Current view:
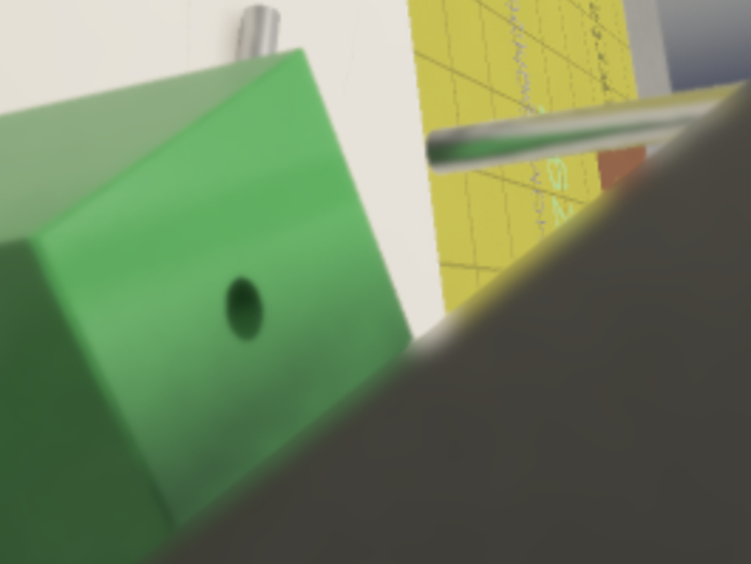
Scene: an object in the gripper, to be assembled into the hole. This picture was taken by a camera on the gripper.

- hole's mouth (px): (244, 308)
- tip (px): (438, 151)
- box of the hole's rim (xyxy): [224, 276, 263, 341]
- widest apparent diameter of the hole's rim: 65 px
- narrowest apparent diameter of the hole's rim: 38 px
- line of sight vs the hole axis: 59°
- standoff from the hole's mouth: 4.2 mm
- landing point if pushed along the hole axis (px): (402, 159)
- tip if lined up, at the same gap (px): (292, 298)

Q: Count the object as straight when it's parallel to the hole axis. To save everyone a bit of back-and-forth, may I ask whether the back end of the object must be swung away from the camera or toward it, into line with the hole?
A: Away

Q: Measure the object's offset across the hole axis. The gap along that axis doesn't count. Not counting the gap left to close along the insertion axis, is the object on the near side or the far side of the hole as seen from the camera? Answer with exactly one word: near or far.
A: far

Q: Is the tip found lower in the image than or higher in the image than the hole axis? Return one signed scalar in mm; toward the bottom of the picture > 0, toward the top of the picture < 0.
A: -10.8

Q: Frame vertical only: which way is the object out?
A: Toward the top

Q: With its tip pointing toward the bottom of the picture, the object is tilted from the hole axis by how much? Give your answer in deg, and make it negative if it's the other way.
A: -4

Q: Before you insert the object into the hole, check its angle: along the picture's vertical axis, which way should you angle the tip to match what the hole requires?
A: Down
